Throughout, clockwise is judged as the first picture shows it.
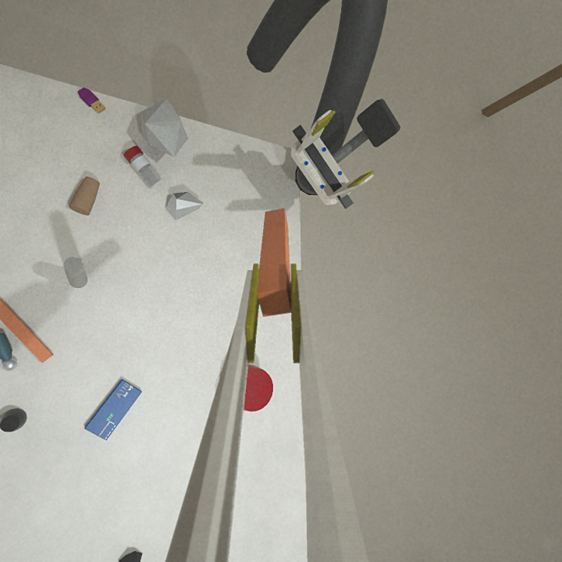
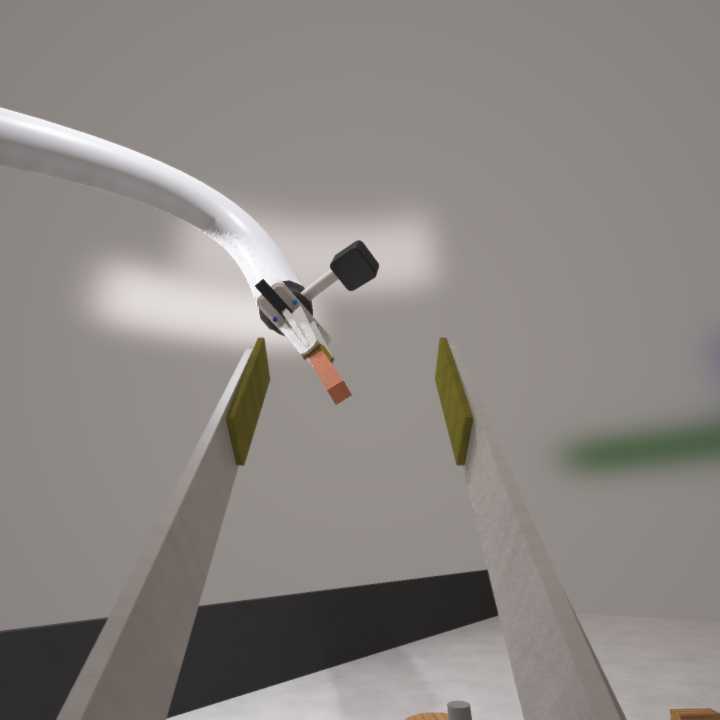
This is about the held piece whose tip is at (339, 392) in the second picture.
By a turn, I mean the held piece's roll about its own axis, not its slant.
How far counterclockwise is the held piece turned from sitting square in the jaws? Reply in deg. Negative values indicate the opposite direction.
11

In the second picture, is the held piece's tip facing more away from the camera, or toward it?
Toward

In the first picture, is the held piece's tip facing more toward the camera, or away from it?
Away
